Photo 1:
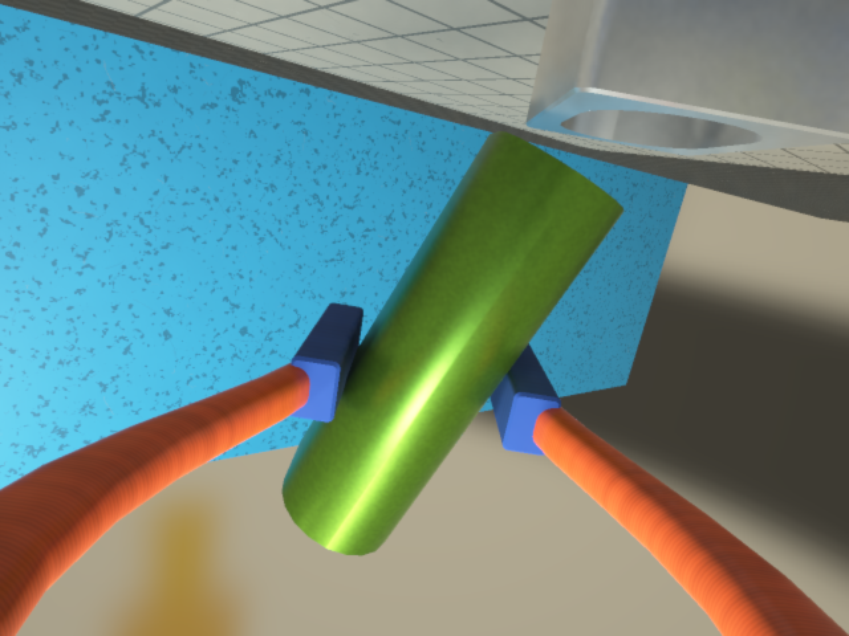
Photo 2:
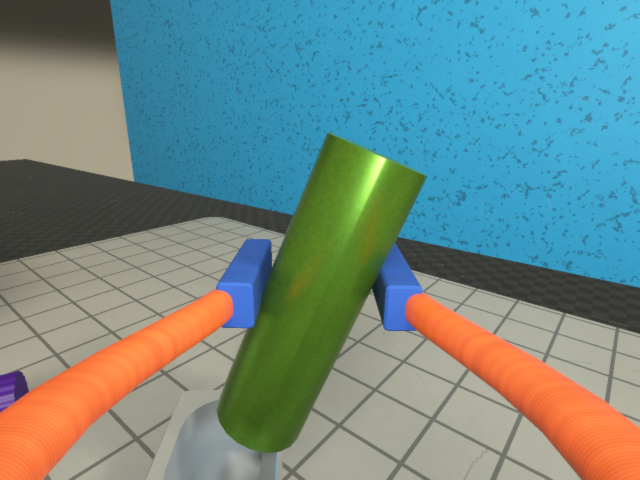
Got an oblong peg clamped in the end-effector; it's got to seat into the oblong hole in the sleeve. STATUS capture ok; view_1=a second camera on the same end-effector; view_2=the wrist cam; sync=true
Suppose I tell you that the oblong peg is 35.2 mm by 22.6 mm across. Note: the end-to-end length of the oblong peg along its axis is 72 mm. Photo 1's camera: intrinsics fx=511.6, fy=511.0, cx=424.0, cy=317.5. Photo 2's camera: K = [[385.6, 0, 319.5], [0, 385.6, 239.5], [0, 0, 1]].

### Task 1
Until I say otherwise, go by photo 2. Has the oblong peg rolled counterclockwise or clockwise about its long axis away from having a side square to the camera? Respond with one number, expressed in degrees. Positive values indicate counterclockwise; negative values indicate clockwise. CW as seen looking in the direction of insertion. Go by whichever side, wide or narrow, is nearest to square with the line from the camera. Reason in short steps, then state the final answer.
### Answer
Across its leading end, its midline runs from [224, 384] to [301, 411]
Square to the camera, that would run from [226, 380] to [300, 415]
So it's rolled about 8° counterclockwise
=> 8
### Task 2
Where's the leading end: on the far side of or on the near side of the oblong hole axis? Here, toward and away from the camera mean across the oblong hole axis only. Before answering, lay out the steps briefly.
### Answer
Photo 2: leading end at [263, 398], oblong hole at [218, 446]
Photo 1: leading end at [550, 170], oblong hole at [647, 132]
Let g be the gap along the axis, d the offset away from photo 2's camera, and s the offset to the right in photo 2
s ≈ 12.3 mm
In photo 2 it looks 9.2 mm out along the axis: 0.71 g + 0.71 d - 0.05 s = 9.2
In photo 1 it looks 7.8 mm out along the axis: 0.99 g + 0.12 d - 0.02 s = 7.8
Solving: g = 7.3 mm, d = 6.5 mm
=> Far side
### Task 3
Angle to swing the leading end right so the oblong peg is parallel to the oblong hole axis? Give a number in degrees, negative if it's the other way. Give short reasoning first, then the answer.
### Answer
Leading end at [263, 398]
50 mm back along its center line: [335, 237]
If it were straight, that would be at [257, 222]
The difference has a component of 75.7 px right
At about 4.16 px/mm, that's 75.7 / 4.16 = 18.2 mm
Its back end leans asin(18.2 / 50) = 21° that way, so its leading end points left
=> 21
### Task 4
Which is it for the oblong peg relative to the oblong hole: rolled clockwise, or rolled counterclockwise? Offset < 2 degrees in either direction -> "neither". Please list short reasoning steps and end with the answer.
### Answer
Across its leading end, its midline runs from [224, 384] to [301, 411]
Matched to the oblong hole, that would run from [223, 386] to [301, 409]
So it's rolled about 4° clockwise
=> Clockwise
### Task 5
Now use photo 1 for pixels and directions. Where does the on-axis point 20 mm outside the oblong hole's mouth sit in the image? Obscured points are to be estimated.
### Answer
[610, 266]
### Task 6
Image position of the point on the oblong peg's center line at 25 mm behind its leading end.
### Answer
[468, 294]
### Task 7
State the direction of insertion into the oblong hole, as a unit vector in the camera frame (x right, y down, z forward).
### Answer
[0.17, -0.95, -0.28]
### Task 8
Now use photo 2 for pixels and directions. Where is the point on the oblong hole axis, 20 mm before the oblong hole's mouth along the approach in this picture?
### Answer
[213, 381]
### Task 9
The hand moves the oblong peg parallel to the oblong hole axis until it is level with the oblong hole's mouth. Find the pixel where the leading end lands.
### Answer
[264, 419]
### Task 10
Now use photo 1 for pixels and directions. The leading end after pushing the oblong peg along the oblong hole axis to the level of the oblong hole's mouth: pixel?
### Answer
[561, 124]
